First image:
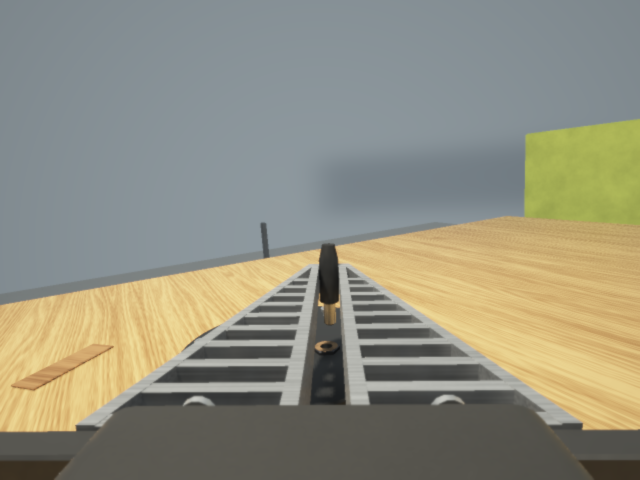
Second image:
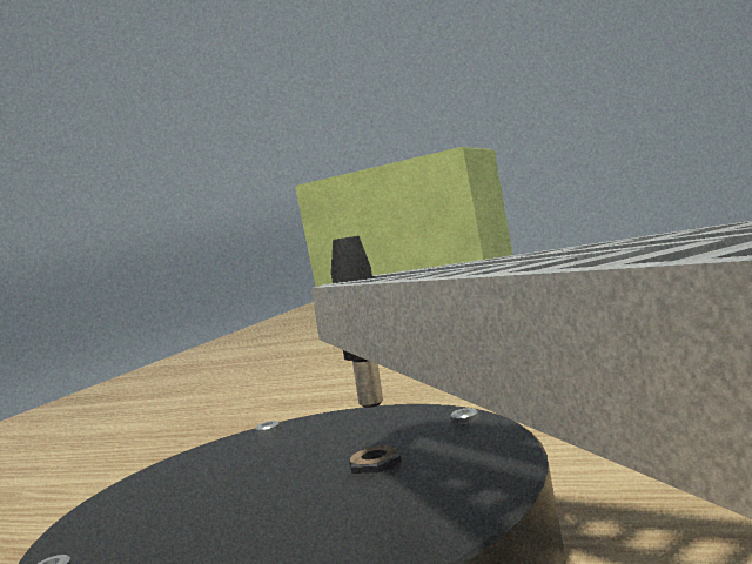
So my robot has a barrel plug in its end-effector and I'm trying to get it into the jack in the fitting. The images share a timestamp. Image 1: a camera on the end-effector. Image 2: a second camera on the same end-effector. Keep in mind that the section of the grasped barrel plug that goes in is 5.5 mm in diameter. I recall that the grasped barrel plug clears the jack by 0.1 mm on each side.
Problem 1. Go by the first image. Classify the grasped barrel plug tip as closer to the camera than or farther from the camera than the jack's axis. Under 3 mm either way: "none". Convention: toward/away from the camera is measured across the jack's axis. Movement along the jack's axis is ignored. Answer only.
none

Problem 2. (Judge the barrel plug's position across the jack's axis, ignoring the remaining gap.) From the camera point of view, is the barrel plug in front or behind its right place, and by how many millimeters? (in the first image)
Behind, 0.6 mm

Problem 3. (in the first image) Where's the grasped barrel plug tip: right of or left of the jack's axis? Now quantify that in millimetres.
right, 2.4 mm

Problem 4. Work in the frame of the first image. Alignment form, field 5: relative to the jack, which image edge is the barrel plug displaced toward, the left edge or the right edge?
Right edge

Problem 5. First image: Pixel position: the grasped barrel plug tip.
[329, 323]

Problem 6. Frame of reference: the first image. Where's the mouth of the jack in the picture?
[326, 346]

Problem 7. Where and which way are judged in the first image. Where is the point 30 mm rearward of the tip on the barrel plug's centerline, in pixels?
[328, 259]

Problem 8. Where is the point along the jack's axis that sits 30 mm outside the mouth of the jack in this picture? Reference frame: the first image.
[321, 283]

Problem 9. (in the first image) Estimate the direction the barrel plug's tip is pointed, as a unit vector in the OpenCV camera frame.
[0.02, 0.98, 0.18]

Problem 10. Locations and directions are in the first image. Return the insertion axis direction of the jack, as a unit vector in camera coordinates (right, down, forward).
[0.07, 0.98, 0.17]

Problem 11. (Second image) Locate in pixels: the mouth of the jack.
[373, 454]

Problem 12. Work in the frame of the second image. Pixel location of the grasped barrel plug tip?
[371, 405]

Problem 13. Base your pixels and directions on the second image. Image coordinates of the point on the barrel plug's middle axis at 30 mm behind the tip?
[350, 269]

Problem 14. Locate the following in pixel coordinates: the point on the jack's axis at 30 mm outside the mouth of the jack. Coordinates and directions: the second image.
[346, 320]

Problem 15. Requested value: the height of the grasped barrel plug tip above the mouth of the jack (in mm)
10.4 mm

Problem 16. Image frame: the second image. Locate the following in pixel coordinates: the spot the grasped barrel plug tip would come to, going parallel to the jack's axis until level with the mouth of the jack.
[380, 450]

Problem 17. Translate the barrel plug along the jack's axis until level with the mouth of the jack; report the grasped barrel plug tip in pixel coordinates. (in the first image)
[331, 345]
